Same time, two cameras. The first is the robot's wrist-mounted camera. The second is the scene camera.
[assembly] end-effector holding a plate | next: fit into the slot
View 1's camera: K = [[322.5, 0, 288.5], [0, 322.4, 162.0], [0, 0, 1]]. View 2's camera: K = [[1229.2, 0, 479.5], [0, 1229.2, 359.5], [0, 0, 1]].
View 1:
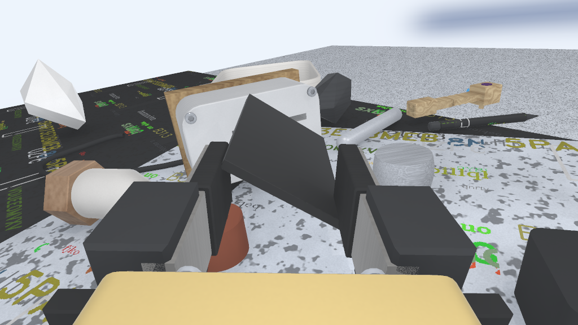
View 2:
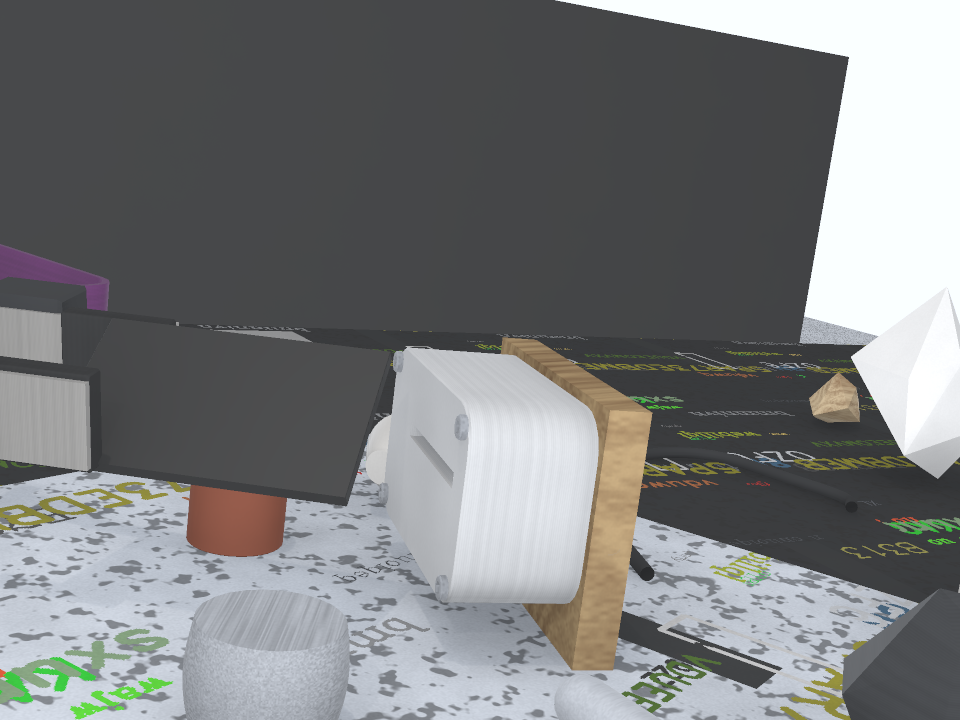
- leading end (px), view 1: (286, 118)
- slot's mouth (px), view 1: (270, 124)
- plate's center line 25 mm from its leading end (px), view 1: (286, 136)
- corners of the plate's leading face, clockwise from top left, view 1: (249, 93), (323, 137), (319, 142), (246, 99)
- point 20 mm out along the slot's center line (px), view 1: (284, 133)
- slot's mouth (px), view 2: (430, 452)
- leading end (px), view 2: (370, 425)
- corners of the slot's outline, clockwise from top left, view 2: (411, 421), (453, 472), (451, 488), (409, 435)
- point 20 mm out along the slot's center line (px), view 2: (355, 449)
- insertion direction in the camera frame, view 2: [0.96, 0.07, 0.28]
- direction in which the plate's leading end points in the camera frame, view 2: [0.98, 0.12, -0.13]
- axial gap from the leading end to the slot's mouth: 1.75 cm
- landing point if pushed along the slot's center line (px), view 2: (436, 429)
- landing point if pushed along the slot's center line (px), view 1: (274, 112)
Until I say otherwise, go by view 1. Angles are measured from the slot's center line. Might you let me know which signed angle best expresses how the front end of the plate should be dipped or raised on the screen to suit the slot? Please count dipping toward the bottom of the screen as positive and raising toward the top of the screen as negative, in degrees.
+4°
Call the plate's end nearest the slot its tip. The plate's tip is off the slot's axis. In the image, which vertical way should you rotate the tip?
Down
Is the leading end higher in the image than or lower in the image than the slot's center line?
higher
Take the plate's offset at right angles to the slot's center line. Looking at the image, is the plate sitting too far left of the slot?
No
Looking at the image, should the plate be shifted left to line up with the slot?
Yes
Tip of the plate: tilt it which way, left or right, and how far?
24° to the left
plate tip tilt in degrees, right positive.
24
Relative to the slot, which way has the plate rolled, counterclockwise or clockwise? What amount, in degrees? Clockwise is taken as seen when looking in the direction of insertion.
38° clockwise
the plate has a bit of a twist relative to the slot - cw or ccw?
cw
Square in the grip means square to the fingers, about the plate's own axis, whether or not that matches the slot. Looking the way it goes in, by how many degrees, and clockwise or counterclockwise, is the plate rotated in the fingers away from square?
It's rotated 31° clockwise away from square.
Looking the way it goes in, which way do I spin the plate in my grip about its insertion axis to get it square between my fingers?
Counterclockwise
